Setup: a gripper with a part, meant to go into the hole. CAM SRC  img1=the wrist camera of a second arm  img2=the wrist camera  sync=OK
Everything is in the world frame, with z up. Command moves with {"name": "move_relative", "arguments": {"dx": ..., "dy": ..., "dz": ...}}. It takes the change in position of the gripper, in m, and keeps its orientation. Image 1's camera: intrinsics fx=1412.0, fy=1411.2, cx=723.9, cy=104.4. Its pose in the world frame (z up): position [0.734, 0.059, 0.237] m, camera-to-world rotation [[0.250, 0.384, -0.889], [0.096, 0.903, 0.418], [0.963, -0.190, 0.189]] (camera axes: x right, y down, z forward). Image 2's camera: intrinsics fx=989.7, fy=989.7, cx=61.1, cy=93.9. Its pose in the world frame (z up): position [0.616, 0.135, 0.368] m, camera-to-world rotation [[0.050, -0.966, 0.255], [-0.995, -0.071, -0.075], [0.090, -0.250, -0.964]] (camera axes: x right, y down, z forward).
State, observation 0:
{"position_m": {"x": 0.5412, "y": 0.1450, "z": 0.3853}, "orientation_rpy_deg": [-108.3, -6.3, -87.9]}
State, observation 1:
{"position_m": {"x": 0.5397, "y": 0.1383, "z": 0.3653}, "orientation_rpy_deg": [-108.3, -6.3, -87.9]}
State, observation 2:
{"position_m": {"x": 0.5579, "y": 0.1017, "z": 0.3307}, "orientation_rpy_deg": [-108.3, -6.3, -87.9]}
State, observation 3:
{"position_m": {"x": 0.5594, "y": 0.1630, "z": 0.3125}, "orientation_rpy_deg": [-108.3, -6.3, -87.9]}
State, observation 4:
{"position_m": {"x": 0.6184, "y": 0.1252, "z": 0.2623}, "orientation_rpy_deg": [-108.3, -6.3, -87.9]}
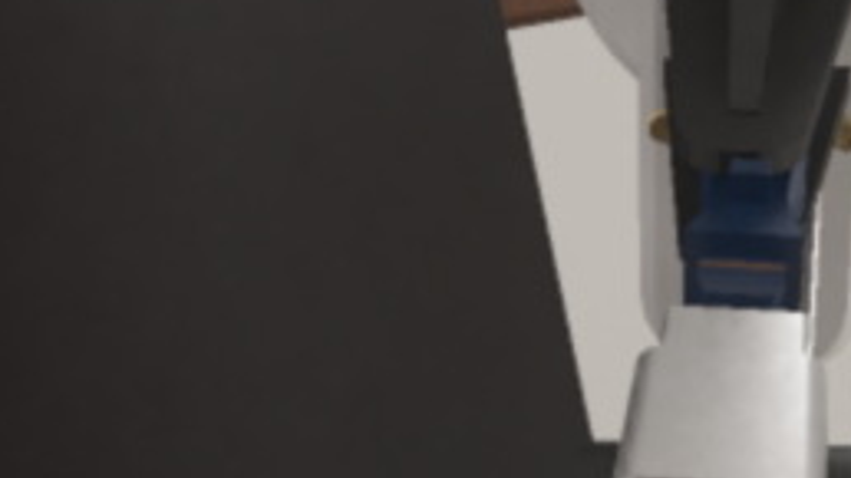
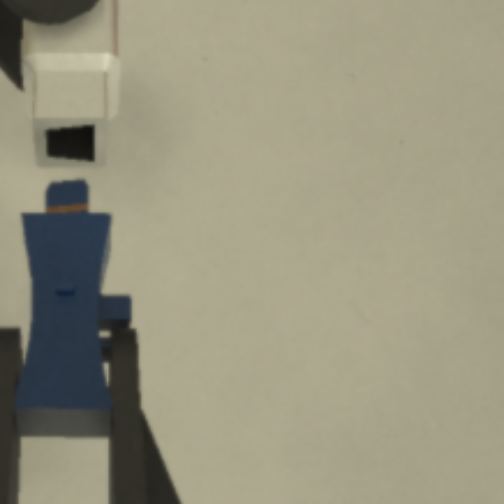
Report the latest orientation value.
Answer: [-108.3, -6.3, -87.9]
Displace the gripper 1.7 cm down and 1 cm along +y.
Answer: {"name": "move_relative", "arguments": {"dx": 0.0000, "dy": 0.0100, "dz": -0.0170}}
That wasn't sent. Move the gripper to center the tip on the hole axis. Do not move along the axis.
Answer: {"name": "move_relative", "arguments": {"dx": 0.0000, "dy": -0.0002, "dz": 0.0000}}
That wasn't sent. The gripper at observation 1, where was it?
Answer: {"x": 0.5397, "y": 0.1383, "z": 0.3653}
